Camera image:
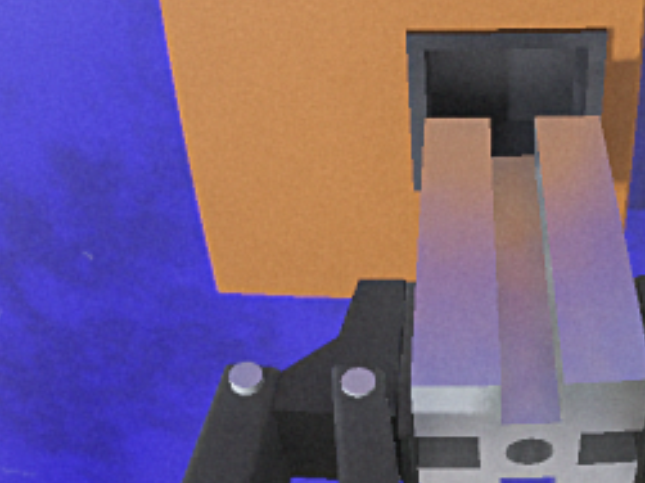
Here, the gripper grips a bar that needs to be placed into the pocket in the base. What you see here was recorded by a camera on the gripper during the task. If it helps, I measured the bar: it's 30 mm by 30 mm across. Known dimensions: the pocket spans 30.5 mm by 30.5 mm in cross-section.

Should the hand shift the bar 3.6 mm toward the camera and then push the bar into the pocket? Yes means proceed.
Yes. It's already straight, so go ahead.
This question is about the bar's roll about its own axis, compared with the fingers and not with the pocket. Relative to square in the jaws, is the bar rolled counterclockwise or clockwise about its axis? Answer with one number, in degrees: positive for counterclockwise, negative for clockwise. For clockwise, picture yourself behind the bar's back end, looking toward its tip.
0
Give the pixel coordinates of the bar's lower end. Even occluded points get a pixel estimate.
(511, 184)
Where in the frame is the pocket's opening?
(506, 116)
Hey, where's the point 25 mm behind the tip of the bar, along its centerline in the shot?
(517, 281)
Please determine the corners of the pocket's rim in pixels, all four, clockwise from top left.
(424, 49), (589, 47), (580, 176), (429, 178)
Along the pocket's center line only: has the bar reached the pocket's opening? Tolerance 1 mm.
No
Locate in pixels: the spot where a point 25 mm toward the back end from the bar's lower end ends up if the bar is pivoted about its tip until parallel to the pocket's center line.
(517, 281)
